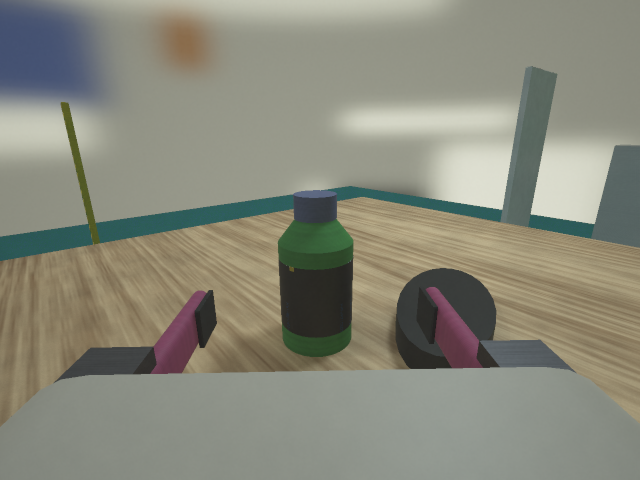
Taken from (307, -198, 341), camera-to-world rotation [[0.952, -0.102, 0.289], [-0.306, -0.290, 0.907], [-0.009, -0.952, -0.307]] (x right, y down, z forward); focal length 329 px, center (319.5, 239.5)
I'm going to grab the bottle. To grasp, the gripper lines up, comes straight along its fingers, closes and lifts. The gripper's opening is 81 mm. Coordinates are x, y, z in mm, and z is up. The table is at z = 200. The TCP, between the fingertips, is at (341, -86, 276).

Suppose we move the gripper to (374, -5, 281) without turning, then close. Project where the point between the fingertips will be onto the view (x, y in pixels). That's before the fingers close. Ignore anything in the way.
(328, 230)

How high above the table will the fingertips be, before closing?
81 mm

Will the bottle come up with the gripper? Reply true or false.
true

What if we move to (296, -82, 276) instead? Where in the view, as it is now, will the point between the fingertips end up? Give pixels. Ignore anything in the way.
(199, 318)

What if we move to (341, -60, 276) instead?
(300, 279)

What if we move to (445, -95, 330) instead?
(559, 159)

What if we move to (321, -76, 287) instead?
(260, 276)

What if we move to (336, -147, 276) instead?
(372, 433)

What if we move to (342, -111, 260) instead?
(341, 377)

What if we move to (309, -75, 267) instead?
(234, 324)
